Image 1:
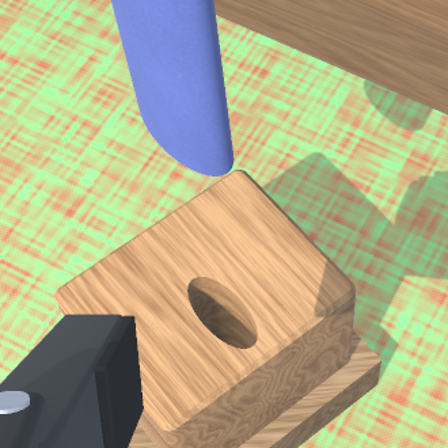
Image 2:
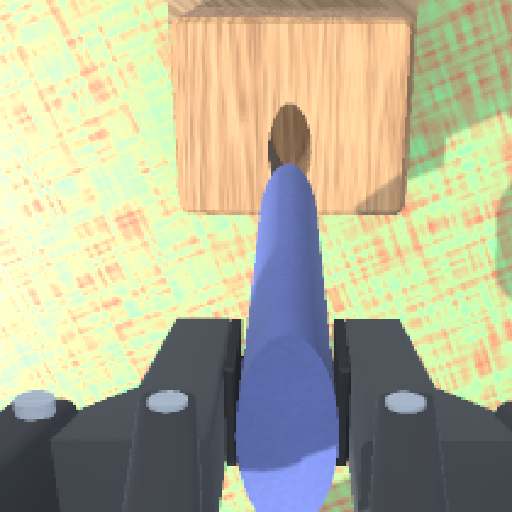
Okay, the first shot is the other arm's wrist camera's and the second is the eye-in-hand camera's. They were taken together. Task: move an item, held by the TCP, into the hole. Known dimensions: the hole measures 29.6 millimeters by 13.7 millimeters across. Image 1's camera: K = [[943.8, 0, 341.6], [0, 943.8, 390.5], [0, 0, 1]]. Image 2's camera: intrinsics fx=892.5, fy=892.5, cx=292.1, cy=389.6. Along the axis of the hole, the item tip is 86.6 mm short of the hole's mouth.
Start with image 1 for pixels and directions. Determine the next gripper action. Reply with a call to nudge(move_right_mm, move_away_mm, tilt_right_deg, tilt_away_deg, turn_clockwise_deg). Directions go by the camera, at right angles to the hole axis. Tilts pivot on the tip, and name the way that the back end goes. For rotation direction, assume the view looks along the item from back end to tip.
nudge(0.1, 0.0, 0, 0, 0)
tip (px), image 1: (185, 129)
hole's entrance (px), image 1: (222, 312)
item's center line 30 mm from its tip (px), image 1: (165, 27)
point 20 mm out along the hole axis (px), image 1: (215, 279)
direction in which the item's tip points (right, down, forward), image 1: [-0.03, 0.38, 0.92]
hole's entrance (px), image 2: (289, 151)
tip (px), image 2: (288, 227)
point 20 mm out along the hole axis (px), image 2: (289, 165)
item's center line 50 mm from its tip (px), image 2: (288, 305)
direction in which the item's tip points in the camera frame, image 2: [0.00, -0.44, 0.90]
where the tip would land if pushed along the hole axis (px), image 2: (289, 151)
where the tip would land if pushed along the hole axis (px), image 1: (222, 312)
